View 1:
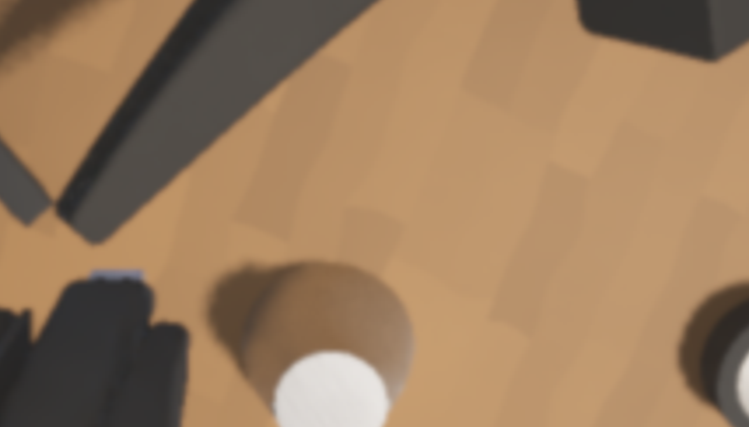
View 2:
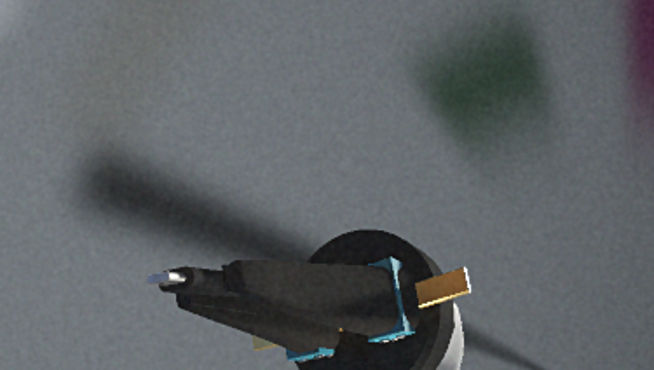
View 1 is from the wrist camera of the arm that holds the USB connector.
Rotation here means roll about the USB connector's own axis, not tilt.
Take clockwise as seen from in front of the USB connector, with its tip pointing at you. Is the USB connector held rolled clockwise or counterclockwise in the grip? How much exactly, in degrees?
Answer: 6 degrees clockwise
